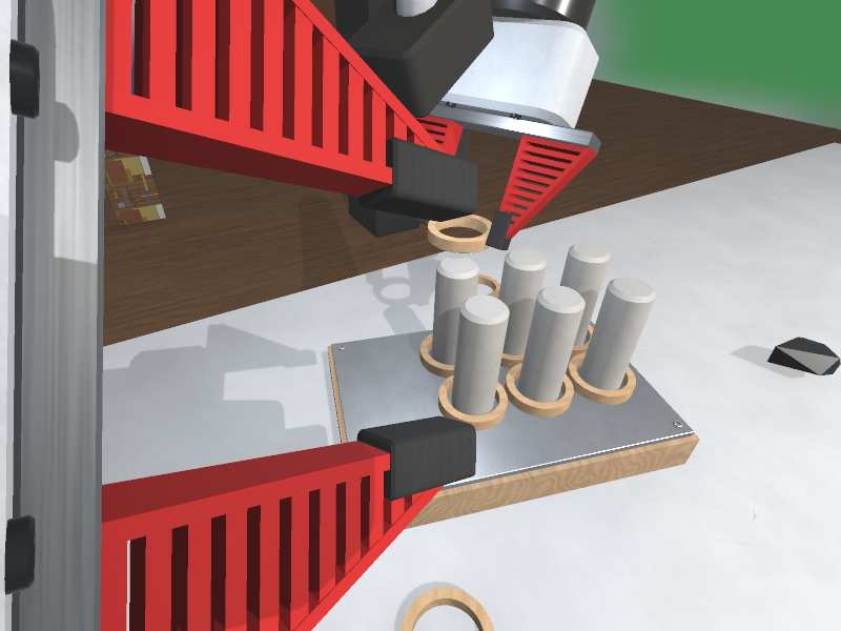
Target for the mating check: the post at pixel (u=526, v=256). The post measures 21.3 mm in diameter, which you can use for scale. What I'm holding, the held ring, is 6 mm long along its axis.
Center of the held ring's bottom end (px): (460, 237)
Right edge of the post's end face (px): (543, 258)
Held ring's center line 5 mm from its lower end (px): (461, 228)
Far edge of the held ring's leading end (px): (464, 223)
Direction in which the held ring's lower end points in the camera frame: [-0.02, 0.81, 0.59]
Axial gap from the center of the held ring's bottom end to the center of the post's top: 5.2 mm
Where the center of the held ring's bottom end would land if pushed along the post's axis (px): (459, 246)
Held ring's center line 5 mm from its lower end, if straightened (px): (461, 228)
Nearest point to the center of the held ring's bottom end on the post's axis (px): (528, 247)
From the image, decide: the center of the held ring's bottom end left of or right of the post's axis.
Left
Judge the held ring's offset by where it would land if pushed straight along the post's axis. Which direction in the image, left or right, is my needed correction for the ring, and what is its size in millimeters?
Right, 34.7 mm
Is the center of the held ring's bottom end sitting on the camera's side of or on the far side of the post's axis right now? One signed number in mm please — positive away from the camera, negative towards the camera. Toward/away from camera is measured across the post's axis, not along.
2.9
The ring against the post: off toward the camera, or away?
away
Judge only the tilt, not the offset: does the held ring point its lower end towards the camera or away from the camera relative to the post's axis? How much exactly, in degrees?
0 deg
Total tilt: 0 deg
